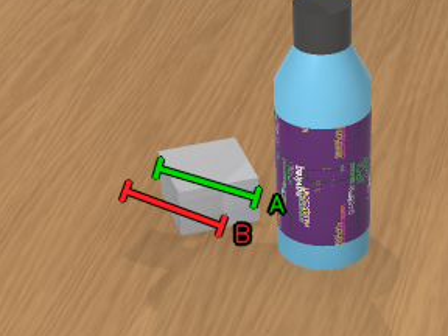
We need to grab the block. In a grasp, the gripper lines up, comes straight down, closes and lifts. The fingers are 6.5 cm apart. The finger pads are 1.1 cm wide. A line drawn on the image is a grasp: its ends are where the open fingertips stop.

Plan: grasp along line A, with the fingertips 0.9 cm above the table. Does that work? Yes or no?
No
